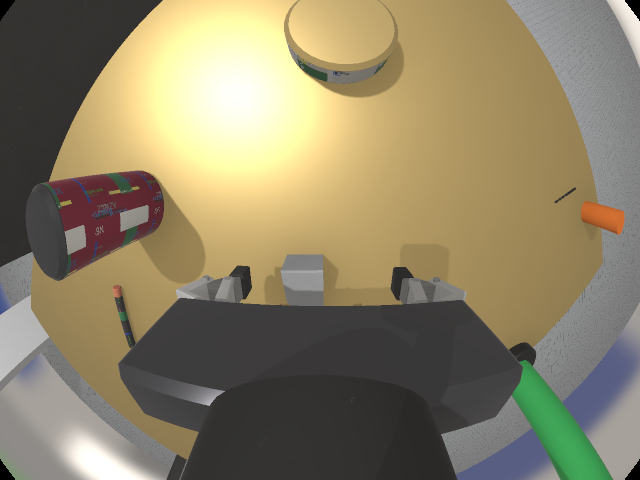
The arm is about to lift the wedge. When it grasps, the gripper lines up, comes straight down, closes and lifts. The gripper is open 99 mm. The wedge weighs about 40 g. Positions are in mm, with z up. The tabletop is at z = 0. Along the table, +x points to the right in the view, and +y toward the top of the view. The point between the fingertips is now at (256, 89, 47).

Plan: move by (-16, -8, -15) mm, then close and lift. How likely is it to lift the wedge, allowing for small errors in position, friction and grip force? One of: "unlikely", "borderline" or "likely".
likely

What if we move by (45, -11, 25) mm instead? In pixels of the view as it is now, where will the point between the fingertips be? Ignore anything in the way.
(392, 310)

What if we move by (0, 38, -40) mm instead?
(321, 214)

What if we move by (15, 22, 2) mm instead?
(343, 249)
